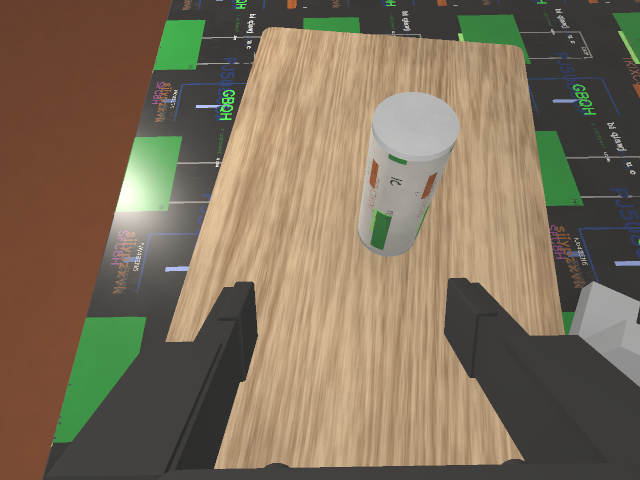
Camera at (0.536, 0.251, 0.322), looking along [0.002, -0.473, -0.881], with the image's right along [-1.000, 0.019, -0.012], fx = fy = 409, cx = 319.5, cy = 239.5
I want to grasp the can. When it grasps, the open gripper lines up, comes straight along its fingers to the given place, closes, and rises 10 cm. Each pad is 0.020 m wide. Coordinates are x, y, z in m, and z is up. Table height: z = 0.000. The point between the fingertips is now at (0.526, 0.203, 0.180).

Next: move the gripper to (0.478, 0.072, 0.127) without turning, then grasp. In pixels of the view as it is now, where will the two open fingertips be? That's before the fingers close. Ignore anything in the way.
(355, 134) and (464, 132)

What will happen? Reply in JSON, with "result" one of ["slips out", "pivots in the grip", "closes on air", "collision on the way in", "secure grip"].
{"result": "secure grip"}
